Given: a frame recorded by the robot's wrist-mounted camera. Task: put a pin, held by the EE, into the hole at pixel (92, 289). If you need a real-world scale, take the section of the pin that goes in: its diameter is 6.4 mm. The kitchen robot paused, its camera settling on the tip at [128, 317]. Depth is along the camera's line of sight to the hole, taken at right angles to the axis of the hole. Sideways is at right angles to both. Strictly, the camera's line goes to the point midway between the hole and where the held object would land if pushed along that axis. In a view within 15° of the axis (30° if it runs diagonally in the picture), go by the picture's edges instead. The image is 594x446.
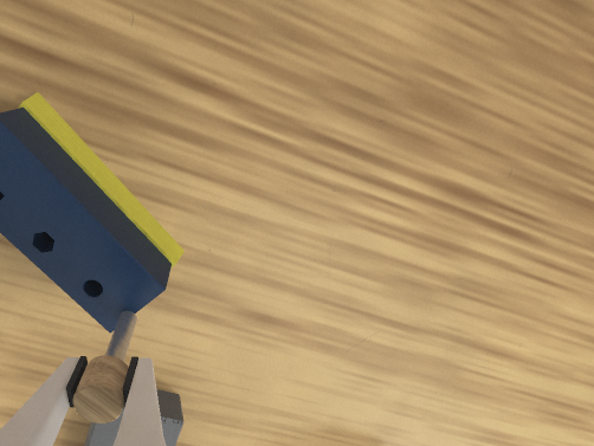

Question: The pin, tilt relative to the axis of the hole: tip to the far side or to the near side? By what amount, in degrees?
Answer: 0 degrees
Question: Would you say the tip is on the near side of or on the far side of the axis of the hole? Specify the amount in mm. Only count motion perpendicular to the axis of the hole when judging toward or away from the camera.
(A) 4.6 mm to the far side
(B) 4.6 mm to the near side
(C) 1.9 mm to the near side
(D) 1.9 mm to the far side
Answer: A
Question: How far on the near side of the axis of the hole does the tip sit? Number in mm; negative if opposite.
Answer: -4.6
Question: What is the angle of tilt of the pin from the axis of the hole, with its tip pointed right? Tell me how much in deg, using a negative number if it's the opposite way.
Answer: 0
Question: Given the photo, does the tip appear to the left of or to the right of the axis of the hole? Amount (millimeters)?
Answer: right, 15.7 mm
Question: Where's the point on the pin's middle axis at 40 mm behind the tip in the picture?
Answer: [104, 386]
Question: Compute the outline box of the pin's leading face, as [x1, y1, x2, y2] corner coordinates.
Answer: [122, 311, 135, 322]
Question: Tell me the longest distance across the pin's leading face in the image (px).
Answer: 13 px
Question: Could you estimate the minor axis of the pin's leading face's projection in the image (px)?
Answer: 11 px
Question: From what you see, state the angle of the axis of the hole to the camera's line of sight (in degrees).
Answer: 30 degrees
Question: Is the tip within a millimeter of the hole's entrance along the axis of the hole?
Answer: yes
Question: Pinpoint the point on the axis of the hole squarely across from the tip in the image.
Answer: [92, 289]
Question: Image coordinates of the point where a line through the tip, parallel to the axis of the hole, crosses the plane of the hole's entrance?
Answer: [128, 317]
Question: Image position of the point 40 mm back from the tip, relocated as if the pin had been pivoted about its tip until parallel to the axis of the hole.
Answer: [104, 386]
